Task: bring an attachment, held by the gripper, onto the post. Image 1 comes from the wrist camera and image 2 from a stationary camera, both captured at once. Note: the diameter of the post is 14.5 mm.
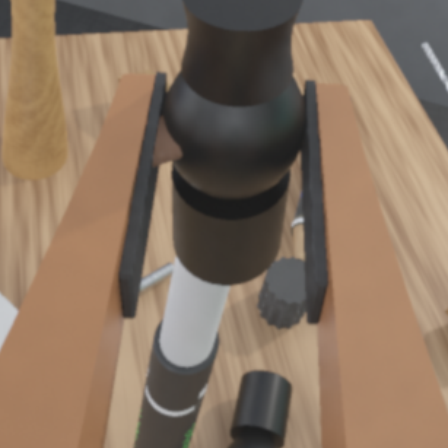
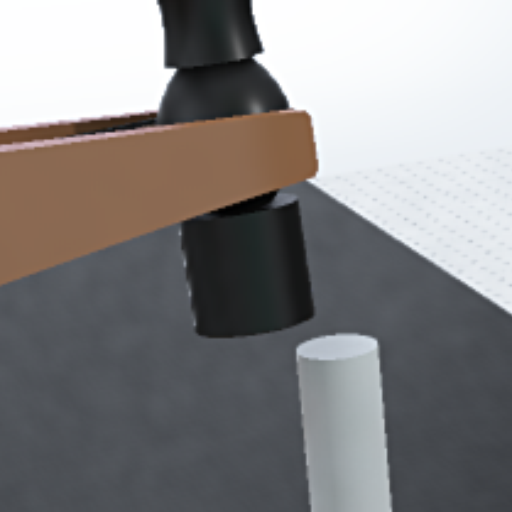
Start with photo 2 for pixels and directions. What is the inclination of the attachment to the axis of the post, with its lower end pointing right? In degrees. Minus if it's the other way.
3
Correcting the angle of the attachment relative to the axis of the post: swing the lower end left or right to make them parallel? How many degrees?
left, 3 degrees
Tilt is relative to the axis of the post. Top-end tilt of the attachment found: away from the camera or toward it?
The top end is tilted 6° away from the camera.
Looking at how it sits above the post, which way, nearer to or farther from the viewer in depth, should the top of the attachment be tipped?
Toward the viewer
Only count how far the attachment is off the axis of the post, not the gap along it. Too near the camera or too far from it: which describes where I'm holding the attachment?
Too near the camera.
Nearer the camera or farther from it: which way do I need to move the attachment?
Farther from it.
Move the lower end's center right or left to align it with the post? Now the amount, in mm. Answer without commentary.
right, 13.7 mm
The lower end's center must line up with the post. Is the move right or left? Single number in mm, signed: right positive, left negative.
13.7
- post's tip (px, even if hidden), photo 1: (222, 192)
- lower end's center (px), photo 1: (227, 235)
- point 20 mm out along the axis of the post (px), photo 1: (237, 131)
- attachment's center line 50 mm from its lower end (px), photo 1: (239, 41)
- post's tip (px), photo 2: (336, 346)
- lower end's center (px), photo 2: (255, 323)
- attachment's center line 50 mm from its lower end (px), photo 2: (209, 28)
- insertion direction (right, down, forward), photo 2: [0.08, 0.91, 0.41]
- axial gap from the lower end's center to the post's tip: 7.9 mm
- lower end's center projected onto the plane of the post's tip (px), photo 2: (259, 367)
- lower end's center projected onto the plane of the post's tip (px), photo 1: (221, 258)
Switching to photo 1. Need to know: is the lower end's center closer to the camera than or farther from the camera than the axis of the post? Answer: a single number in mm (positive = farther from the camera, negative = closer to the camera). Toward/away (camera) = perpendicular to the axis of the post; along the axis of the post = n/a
-15.5
